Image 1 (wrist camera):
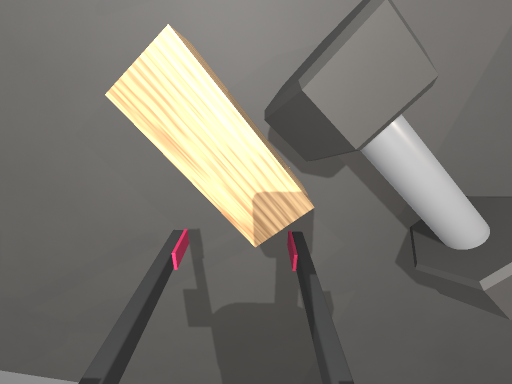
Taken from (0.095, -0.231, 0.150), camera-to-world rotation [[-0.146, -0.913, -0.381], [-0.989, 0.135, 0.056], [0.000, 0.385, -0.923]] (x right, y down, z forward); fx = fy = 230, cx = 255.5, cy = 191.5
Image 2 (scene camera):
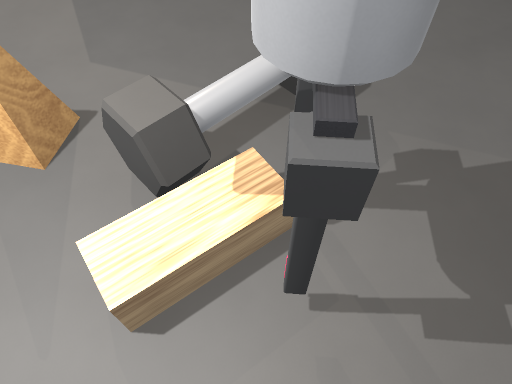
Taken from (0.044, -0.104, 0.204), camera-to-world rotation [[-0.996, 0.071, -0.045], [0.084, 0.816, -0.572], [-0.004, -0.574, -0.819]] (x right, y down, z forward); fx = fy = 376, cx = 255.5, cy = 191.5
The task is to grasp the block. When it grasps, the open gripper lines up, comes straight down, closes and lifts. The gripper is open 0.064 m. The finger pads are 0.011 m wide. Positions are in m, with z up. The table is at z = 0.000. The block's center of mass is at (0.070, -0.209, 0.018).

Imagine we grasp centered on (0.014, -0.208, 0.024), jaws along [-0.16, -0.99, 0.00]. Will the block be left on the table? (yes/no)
yes
